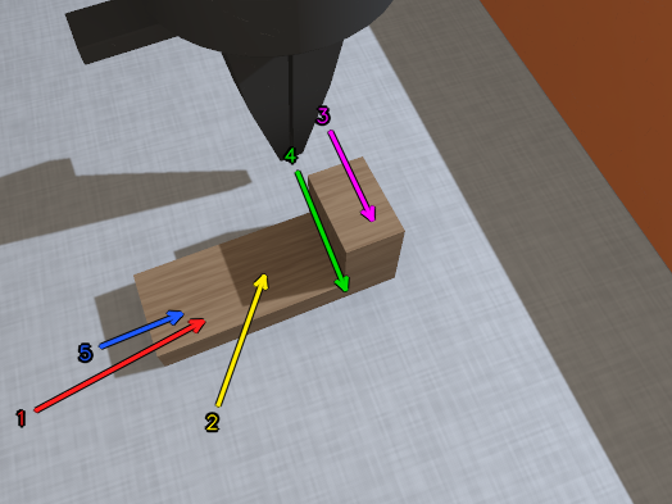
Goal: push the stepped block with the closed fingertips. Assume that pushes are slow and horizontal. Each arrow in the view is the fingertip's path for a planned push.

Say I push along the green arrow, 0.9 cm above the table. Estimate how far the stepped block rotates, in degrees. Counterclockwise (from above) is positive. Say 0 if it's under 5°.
-40
